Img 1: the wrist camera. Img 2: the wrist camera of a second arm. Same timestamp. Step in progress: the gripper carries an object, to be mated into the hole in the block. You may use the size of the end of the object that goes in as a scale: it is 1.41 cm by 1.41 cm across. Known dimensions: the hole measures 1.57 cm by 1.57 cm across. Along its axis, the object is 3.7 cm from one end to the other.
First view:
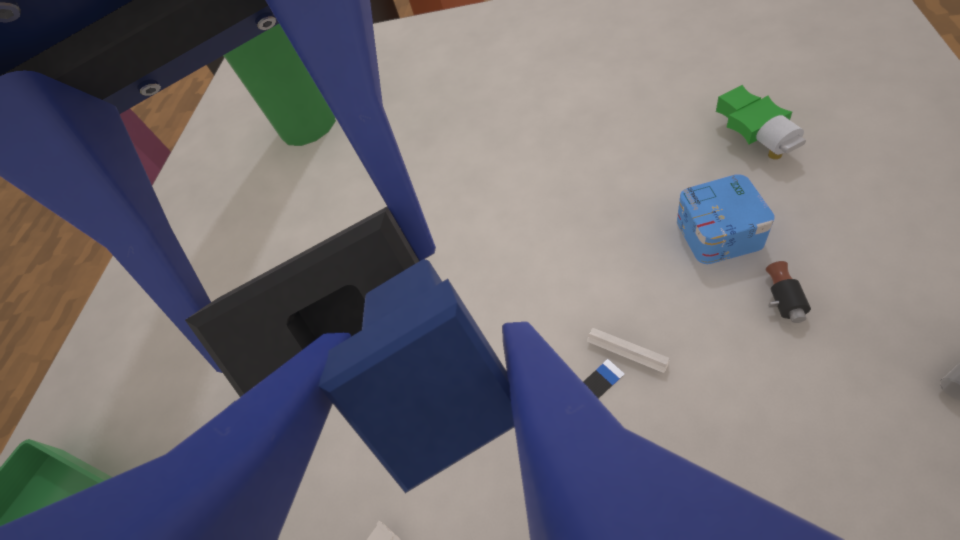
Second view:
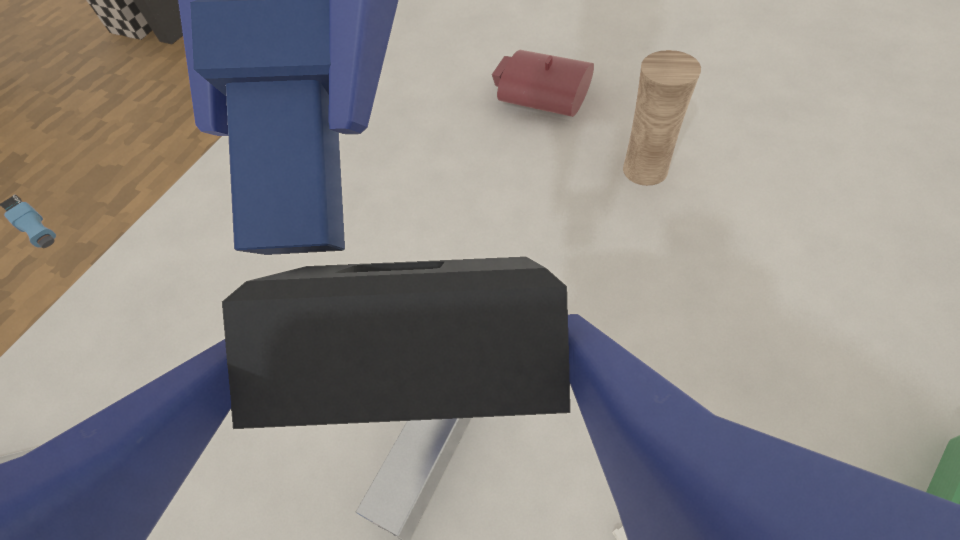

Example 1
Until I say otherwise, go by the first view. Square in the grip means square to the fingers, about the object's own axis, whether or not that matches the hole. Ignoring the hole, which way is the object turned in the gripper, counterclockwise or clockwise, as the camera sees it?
It's turned counterclockwise in the gripper.
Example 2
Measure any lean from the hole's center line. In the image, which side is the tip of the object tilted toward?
Left
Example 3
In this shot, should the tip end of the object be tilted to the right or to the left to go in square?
It should be tilted to the right.
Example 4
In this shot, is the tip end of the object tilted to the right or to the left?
It's tilted to the left.
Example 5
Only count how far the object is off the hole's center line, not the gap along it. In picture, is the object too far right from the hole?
Yes
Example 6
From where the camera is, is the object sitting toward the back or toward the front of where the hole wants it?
front
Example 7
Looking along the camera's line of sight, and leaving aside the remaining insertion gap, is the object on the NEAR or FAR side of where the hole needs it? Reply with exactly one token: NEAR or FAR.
NEAR
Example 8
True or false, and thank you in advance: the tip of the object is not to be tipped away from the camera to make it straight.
False
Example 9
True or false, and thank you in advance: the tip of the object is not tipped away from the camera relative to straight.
True
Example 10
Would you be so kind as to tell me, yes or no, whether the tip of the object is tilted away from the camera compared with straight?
No
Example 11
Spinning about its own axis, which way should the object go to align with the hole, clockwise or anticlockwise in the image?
It should go clockwise.
